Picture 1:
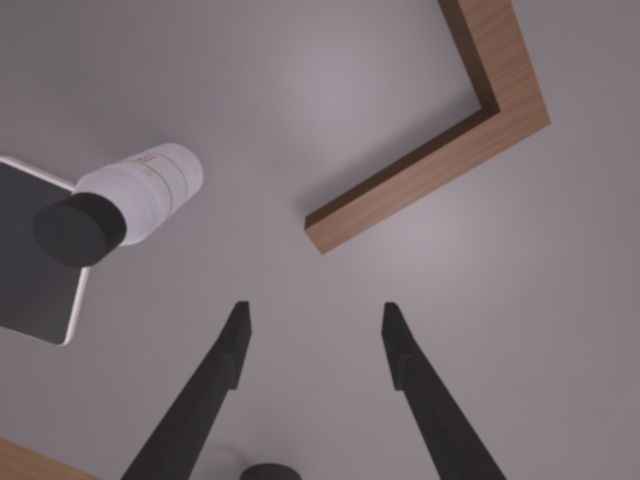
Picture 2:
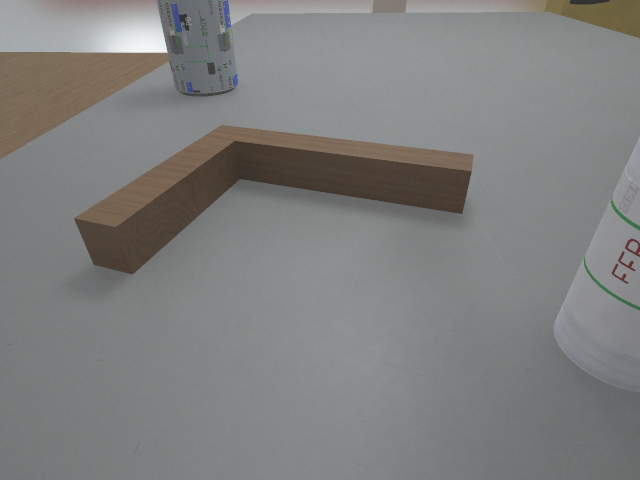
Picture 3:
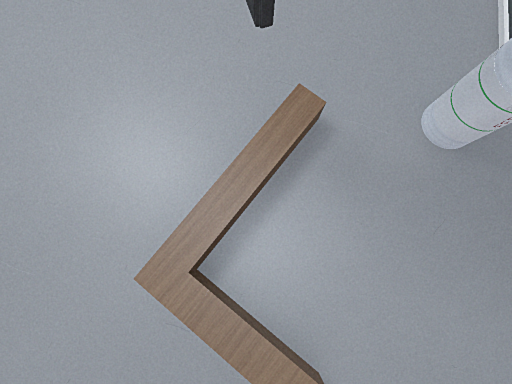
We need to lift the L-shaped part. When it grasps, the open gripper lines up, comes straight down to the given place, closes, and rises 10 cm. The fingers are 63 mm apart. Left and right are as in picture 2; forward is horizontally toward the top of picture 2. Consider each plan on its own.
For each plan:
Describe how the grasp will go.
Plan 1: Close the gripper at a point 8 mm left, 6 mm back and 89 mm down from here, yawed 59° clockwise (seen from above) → It's held firmly, and lifts cleanly.
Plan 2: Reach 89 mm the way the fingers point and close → A finger catches its edge, and pushes it aside.
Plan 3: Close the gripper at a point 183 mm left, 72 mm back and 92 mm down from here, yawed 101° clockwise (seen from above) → A finger catches its edge, and pushes it aside.
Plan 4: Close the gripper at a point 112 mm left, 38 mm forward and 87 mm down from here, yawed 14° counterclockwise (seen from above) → A finger hits the L-shaped part on the way in.
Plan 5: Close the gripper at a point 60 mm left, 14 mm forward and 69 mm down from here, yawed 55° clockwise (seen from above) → The fingers miss it, and close on air.
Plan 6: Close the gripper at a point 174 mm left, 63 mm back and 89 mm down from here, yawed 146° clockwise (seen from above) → It's held firmly, and lifts cleanly.
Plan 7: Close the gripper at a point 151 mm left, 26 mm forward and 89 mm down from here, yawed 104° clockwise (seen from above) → A finger hits the L-shaped part on the way in.
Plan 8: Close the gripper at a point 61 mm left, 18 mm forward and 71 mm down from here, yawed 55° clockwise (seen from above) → The fingers miss it, and close on air.
